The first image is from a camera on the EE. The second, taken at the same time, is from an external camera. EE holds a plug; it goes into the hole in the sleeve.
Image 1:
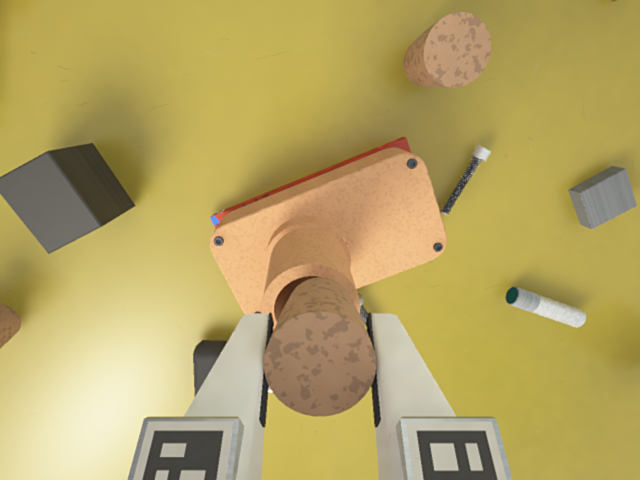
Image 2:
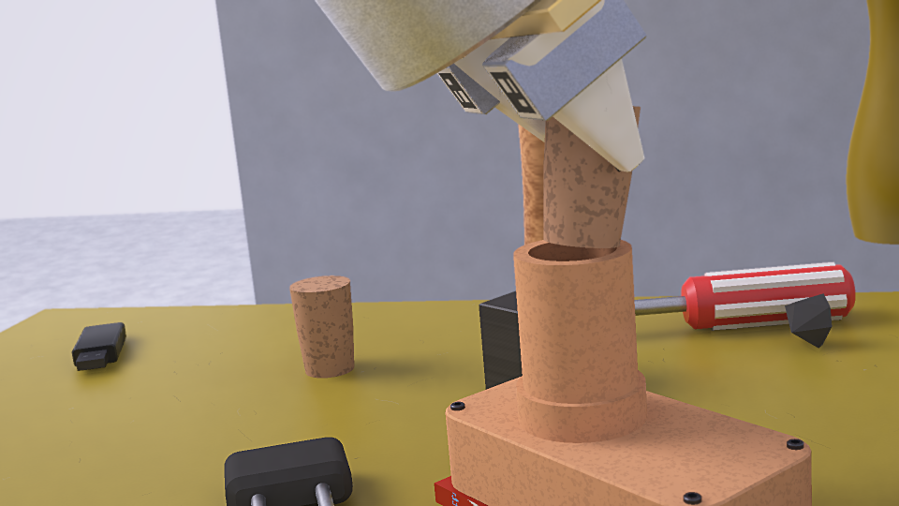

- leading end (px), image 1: (320,308)
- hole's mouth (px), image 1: (311,309)
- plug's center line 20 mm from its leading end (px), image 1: (320,334)
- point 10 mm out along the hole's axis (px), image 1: (312,326)
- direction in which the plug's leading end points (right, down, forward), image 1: [0.00, -0.16, 0.99]
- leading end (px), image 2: (581,242)
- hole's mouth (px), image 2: (572,249)
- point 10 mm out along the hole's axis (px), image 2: (570,213)
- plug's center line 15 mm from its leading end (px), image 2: (586,186)
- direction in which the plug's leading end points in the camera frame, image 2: [-0.07, 0.99, 0.14]
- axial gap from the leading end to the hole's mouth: 2.3 mm
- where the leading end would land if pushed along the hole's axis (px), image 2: (581,251)
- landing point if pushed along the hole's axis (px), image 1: (319,305)

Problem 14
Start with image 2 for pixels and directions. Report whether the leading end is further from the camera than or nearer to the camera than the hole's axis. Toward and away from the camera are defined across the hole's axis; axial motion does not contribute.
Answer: nearer

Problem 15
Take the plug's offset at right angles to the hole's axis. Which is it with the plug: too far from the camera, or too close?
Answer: Too close to the camera, 1.9 mm.

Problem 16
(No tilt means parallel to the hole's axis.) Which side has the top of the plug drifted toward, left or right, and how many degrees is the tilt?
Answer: Right, 8°

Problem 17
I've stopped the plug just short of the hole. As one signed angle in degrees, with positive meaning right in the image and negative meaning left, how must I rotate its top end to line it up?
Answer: -8°

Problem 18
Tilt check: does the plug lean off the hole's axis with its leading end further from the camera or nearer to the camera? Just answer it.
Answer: nearer

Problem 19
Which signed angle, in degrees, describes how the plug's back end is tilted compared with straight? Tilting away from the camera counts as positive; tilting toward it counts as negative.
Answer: +7°

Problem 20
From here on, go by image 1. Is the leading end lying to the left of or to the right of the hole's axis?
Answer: right

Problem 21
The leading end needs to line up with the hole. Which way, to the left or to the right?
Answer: left
